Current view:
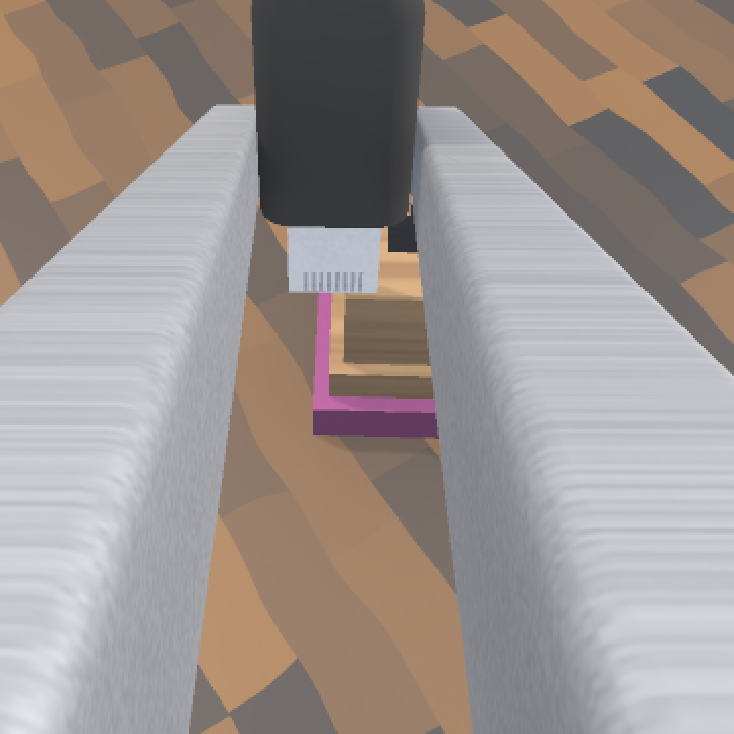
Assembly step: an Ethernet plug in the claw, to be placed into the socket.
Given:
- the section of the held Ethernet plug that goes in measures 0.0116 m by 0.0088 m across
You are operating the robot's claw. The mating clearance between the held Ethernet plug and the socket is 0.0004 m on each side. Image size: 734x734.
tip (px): (333,275)
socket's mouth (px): (430,234)
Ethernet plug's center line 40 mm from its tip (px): (337,19)
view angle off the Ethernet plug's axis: 43°
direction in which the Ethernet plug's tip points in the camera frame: [-0.02, 0.76, 0.65]
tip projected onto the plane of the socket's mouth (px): (332,303)
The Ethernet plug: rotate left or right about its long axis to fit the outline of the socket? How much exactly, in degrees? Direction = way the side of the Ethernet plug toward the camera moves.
left, 1°
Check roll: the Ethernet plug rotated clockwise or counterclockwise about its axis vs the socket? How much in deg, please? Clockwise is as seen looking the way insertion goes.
counterclockwise, 1°
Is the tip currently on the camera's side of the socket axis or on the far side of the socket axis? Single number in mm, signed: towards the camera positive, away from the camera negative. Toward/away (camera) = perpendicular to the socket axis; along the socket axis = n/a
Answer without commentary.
14.0
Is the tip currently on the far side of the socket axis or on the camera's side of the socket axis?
camera's side
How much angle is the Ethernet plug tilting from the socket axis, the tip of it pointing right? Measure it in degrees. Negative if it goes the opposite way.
0
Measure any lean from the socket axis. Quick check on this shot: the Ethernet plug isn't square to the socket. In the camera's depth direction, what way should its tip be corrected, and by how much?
Away from the camera, 4°
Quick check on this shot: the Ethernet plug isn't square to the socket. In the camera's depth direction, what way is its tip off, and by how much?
Toward the camera, 4°
